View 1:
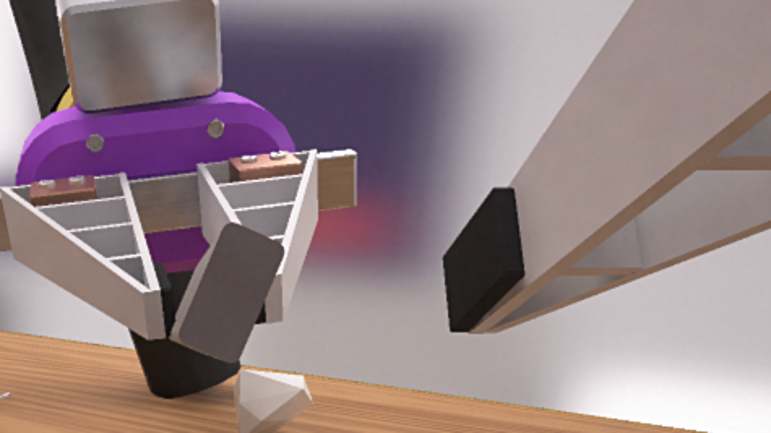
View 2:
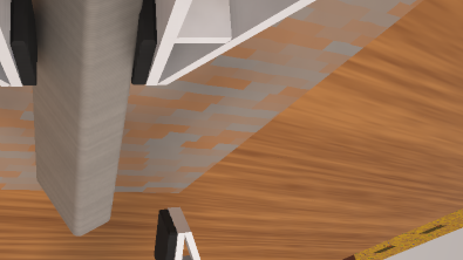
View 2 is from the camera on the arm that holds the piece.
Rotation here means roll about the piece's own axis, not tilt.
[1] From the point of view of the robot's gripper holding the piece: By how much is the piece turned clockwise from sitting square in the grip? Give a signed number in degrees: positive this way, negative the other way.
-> -31

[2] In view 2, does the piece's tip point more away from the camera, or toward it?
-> away

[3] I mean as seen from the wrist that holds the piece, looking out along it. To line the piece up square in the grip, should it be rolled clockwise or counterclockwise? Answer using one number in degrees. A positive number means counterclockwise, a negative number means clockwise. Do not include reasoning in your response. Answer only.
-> -31
